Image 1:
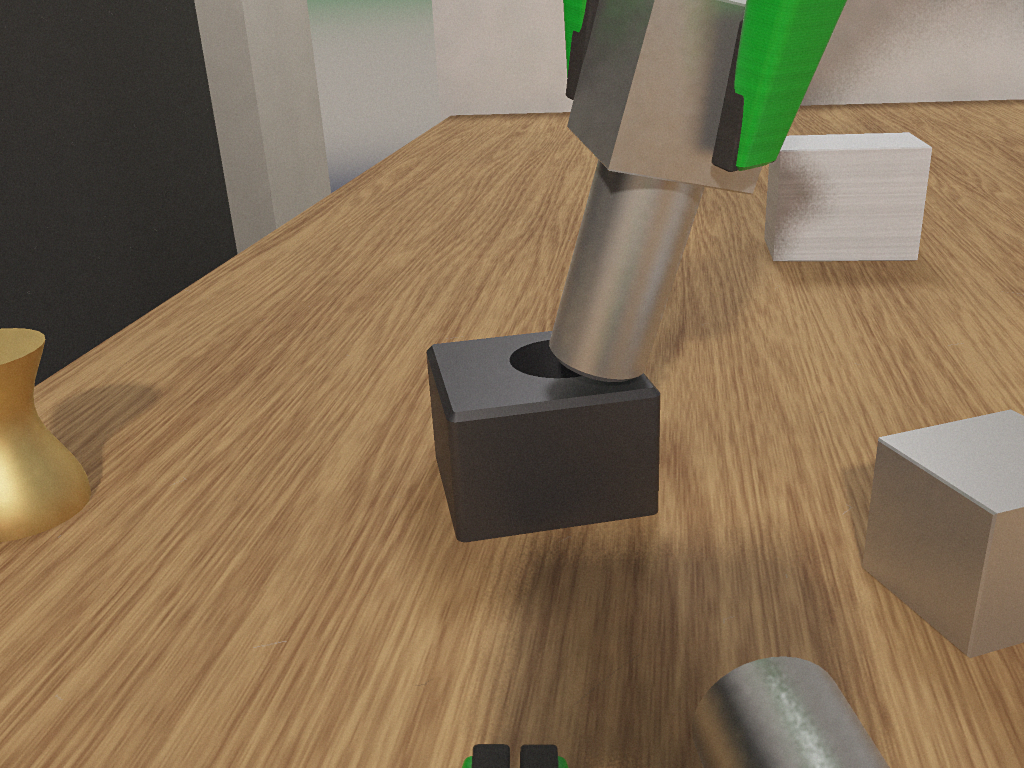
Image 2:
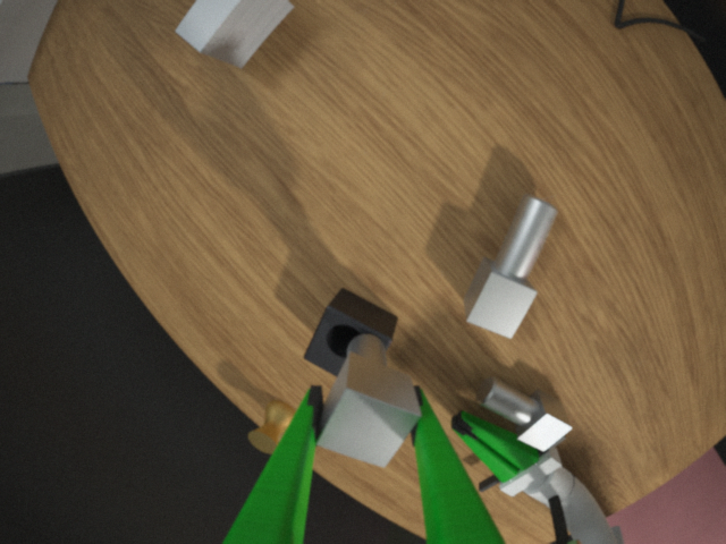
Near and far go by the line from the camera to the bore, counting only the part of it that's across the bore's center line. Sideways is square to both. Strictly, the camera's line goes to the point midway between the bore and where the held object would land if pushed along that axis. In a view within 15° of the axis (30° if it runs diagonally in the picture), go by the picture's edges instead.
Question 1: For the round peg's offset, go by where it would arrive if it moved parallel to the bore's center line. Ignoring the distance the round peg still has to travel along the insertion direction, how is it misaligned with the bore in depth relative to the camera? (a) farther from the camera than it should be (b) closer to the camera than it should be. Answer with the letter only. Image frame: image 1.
b

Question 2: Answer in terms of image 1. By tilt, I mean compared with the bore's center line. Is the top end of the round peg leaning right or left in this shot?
Right.

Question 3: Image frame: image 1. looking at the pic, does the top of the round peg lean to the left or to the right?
right

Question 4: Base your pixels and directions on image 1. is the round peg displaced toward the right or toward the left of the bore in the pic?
toward the right

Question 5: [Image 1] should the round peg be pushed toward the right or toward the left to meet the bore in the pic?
toward the left

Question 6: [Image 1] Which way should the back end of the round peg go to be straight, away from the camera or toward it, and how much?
Away from the camera, 3 degrees.
